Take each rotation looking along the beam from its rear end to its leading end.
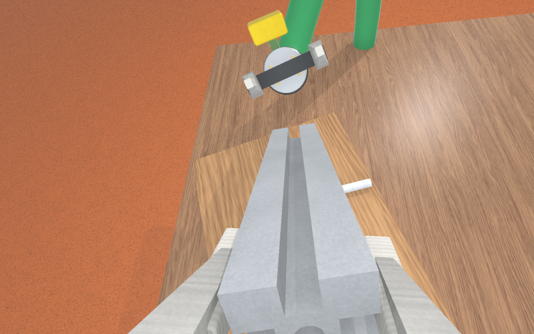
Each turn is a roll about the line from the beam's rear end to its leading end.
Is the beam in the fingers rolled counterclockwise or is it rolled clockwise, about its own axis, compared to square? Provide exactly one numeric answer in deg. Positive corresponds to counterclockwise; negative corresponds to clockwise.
11
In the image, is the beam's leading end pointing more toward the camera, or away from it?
Away
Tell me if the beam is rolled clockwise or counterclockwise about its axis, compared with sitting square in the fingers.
Counterclockwise
